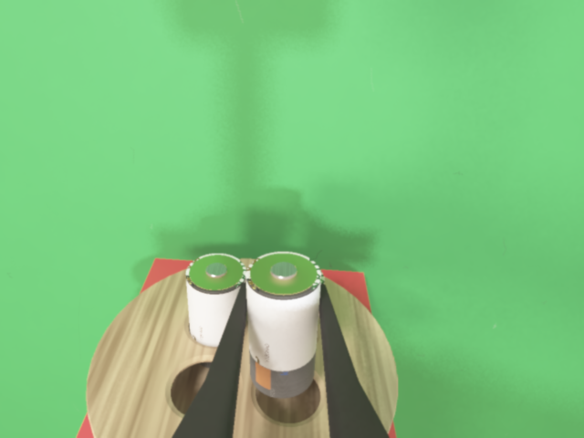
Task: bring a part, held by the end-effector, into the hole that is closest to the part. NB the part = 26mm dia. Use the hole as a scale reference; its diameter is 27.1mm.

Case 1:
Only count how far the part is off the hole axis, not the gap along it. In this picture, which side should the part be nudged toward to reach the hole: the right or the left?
It should be nudged toward the right.
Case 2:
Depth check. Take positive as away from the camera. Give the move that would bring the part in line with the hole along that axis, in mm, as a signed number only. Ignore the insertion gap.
-2
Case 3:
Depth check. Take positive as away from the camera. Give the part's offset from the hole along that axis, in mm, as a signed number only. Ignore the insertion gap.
+2
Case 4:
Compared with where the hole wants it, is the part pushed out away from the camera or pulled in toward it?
Pushed out
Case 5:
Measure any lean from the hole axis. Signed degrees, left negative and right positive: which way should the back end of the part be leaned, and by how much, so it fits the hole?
+4°
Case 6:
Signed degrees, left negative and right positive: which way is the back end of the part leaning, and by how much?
-4°
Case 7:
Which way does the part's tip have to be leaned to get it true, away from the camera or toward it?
Away
